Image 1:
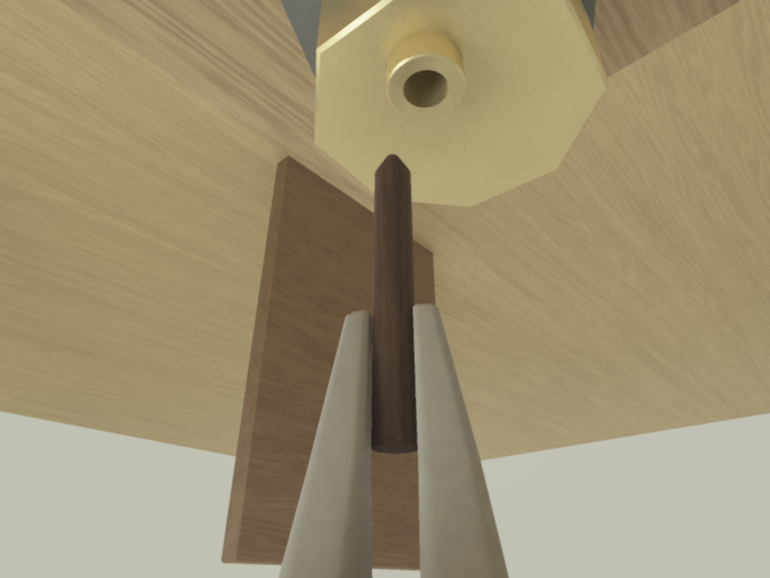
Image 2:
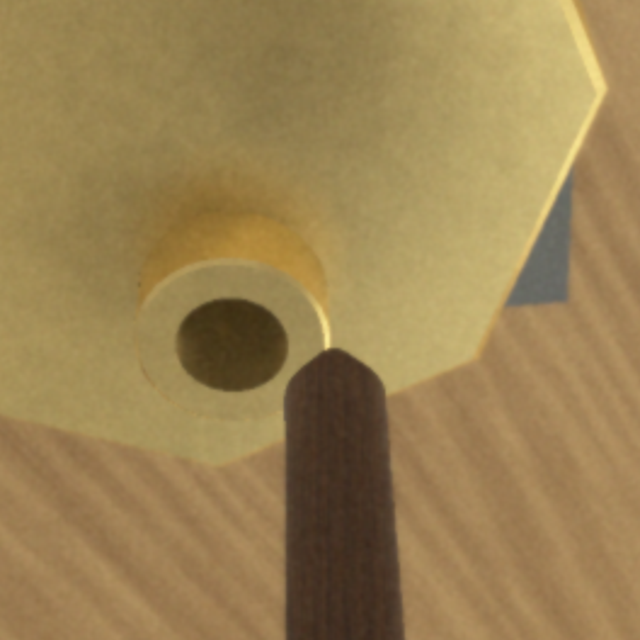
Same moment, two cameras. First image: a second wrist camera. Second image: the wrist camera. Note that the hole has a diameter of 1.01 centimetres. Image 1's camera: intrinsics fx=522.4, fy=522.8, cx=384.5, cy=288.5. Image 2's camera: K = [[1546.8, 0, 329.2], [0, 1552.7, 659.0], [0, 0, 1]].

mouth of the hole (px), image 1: (425, 89)
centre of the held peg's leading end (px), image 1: (392, 158)
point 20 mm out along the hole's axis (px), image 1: (429, 156)
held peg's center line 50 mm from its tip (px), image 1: (394, 372)
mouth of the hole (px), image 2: (232, 346)
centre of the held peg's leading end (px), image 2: (333, 363)
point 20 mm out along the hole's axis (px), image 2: (227, 495)
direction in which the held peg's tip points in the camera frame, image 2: [-0.02, -0.72, 0.70]
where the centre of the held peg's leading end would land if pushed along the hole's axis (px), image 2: (329, 276)
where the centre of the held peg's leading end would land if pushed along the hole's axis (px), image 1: (392, 119)
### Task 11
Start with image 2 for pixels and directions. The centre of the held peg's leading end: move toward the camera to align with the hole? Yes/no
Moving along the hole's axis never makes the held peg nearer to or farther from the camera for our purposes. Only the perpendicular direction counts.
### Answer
no
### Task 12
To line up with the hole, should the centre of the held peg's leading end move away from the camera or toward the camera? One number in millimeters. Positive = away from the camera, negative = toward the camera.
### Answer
7.2
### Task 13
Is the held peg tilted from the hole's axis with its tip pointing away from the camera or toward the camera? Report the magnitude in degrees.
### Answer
away, 1.1°
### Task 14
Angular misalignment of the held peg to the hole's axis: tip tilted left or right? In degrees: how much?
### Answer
right, 0.1°
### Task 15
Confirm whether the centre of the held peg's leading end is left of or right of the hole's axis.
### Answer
right
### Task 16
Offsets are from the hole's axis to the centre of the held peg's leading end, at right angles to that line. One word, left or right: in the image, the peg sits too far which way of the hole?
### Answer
right
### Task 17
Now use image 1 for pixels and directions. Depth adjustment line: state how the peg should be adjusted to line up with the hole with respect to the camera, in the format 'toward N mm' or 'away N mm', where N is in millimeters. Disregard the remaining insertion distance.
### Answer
toward 8.1 mm
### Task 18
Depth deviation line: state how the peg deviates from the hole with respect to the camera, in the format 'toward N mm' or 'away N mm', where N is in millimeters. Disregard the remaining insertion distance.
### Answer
away 8.1 mm
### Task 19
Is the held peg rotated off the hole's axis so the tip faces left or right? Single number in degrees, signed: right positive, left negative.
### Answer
-0.2
